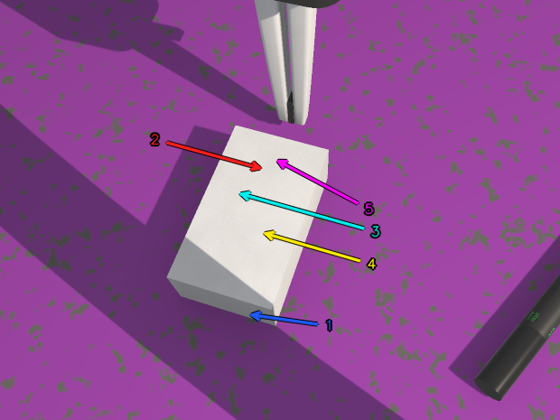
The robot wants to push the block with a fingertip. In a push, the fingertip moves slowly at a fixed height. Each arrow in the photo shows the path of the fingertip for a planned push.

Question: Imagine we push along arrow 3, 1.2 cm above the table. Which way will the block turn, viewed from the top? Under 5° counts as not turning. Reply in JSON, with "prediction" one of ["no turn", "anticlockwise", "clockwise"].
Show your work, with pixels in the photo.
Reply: The push goes from (363, 228) to (241, 194).
In the photo, it goes mostly left.
The center of mass is at (255, 222).
The push's line passes above the center of mass.
Pushing left, above the center of mass, turns it counterclockwise.
Answer: {"prediction": "anticlockwise"}
